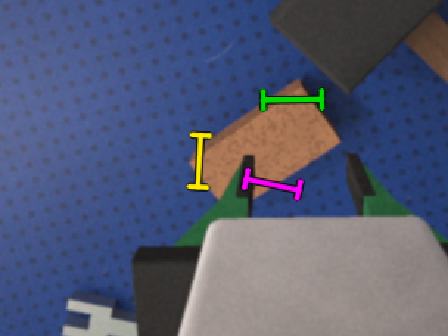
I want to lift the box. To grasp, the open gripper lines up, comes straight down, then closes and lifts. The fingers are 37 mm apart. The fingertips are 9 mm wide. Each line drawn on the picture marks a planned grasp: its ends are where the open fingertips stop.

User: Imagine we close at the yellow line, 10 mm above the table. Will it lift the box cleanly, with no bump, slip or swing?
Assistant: No.
